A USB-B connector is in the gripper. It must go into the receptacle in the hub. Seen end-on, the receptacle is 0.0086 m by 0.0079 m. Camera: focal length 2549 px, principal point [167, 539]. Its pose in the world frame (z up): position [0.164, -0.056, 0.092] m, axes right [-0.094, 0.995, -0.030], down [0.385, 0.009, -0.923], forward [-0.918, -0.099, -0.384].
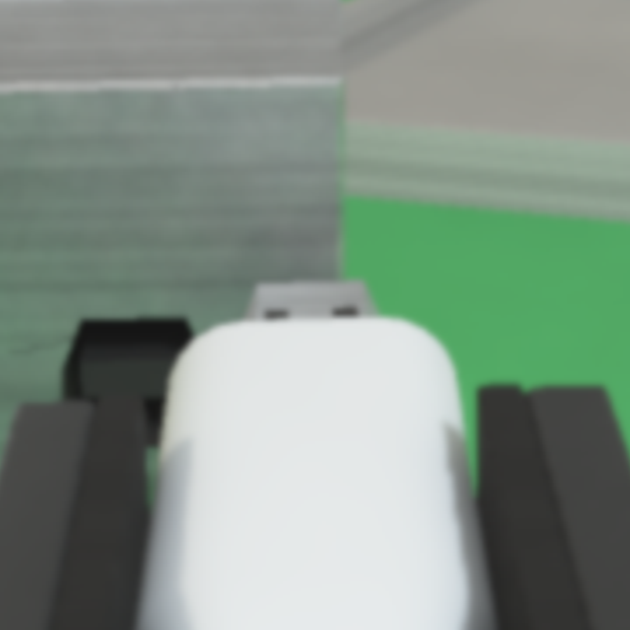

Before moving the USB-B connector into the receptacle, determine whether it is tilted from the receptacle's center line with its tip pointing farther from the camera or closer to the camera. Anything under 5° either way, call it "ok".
ok
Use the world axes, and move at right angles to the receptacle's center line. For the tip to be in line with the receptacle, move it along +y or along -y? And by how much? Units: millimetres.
-y, 10.0 mm
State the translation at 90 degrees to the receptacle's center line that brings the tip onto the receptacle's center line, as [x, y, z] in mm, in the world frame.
[0.5, -10.0, -4.4]
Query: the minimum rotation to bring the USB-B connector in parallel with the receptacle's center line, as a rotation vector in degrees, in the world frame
[0, 0, 0]
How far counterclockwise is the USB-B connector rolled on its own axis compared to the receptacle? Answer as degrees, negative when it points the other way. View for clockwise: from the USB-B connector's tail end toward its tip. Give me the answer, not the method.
1
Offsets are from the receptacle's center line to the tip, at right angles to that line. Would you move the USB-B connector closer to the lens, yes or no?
No
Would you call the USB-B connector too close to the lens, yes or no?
Yes
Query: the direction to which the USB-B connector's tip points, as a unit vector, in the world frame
[-1.00, -0.05, 0.01]
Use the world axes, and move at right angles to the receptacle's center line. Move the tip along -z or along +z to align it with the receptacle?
-z
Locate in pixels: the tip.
[312, 345]
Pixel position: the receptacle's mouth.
[136, 383]
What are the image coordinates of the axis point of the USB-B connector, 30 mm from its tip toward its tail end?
[315, 571]
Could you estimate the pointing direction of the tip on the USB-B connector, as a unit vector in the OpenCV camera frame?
[0.05, -0.39, 0.92]
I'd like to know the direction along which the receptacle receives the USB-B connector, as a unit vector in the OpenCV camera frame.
[0.04, -0.39, 0.92]
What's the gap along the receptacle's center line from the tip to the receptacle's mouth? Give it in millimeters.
7.0 mm
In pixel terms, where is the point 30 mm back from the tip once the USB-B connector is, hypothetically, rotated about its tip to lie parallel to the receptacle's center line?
[320, 566]
